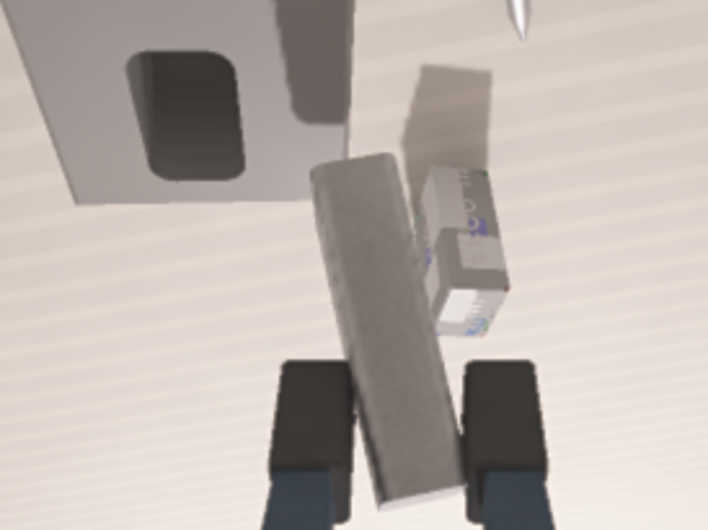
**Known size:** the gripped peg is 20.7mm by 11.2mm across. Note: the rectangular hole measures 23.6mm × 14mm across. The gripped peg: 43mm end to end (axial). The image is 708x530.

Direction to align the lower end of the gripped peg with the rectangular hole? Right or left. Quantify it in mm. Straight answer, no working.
21.7 mm left
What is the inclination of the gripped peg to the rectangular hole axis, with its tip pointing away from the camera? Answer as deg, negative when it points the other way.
-17
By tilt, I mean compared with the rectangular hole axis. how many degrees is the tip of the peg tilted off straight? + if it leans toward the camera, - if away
+17°
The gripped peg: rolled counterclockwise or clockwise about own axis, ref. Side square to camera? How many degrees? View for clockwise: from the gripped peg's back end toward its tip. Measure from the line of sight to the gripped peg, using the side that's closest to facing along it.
5 degrees clockwise
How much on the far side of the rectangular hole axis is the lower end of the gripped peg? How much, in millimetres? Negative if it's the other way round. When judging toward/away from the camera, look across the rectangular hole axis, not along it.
0.4
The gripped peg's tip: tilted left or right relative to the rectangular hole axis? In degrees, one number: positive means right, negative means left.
-9
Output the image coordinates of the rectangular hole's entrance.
[189, 121]
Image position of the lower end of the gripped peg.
[353, 192]
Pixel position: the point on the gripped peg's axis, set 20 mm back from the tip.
[384, 332]
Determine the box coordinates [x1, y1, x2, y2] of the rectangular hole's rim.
[125, 50, 245, 181]
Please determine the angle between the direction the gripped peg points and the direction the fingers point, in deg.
35
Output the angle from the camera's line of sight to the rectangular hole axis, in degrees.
44
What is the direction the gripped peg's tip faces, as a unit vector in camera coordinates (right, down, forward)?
[-0.22, -0.96, 0.15]
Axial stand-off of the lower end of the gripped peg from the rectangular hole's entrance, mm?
12.6 mm
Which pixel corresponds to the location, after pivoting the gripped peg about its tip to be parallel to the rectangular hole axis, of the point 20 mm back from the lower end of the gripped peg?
[365, 315]
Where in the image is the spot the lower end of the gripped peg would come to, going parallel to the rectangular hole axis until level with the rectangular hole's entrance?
[346, 124]
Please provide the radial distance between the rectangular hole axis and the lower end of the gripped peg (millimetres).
21.7
